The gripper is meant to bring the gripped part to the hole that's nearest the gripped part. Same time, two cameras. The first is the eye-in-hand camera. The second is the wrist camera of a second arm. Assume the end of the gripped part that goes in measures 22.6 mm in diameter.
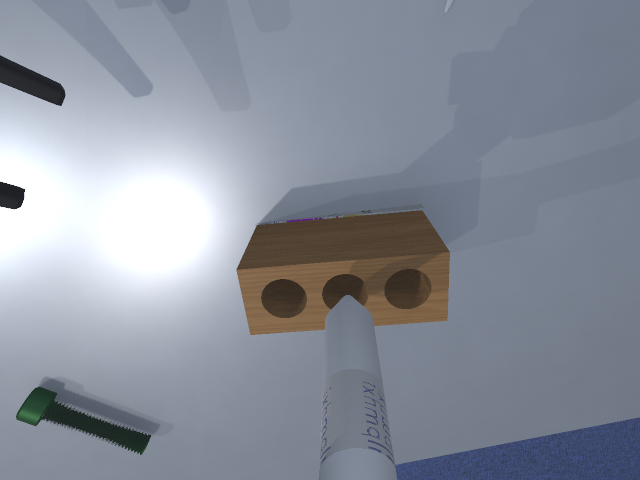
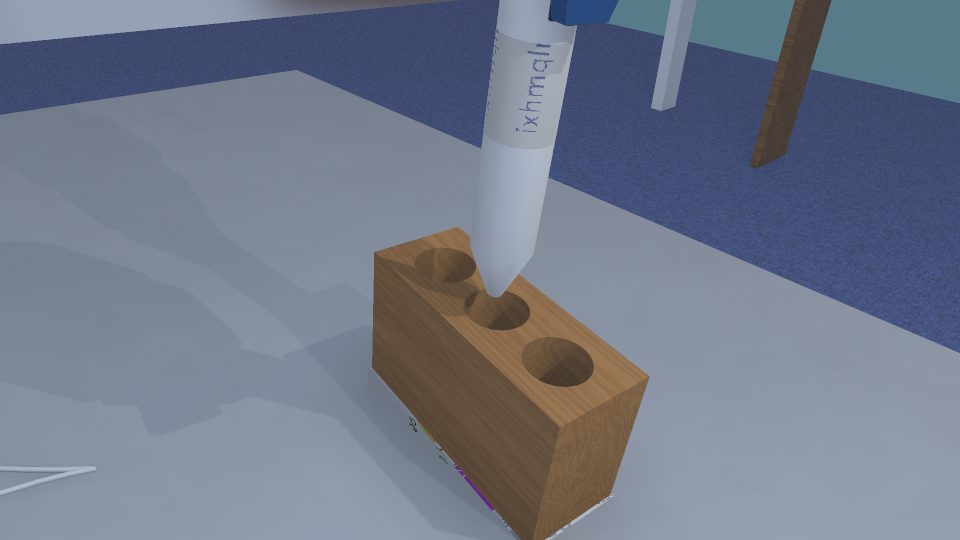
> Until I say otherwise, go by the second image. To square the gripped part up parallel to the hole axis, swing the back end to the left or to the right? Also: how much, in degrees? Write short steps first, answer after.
Leading end at [494, 292]
50 mm back along its center line: [514, 169]
If it were straight, that would be at [512, 168]
The difference has a component of 1.6 px to the right
At about 3.1 px/mm, that's 1.6 / 3.1 = 0.5 mm
Its back end leans asin(0.5 / 50) = 1° that way, so its leading end points to the left
=> Left, 1 degree
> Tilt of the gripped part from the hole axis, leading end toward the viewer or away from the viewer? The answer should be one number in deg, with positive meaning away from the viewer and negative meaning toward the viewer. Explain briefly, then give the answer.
Leading end at [494, 292]
50 mm back along its center line: [514, 169]
If it were straight, that would be at [512, 168]
The difference has a component of 0.7 px toward the viewer
At about 1.34 px/mm, that's 0.7 / 1.34 = 0.5 mm
Its back end leans asin(0.5 / 50) = 1° that way, so its leading end points away from the viewer
=> 1
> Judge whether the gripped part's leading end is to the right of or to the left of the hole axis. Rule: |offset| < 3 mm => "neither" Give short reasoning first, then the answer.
Leading end at [494, 292], hole at [496, 308]
Gap along the axis ≈ 7.2 mm
Pushed straight in, it lands at [492, 308]
Its miss has a component of 4.5 px to the left
Scale that way ≈ 2.7 px/mm
Offset = 4.5 / 2.7 = 1.7 mm
=> neither
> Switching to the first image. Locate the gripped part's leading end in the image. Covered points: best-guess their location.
[347, 299]
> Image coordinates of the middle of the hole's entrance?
[345, 294]
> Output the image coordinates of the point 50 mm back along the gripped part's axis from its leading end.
[351, 368]
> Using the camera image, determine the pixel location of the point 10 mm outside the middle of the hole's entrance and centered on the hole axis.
[346, 304]
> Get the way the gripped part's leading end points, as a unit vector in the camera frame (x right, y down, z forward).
[0.04, -0.41, 0.91]
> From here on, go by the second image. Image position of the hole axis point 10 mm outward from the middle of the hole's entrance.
[500, 287]
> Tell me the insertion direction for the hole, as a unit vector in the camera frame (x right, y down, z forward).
[-0.11, 0.82, 0.56]
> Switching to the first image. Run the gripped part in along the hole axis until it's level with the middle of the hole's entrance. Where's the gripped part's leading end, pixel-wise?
[347, 292]
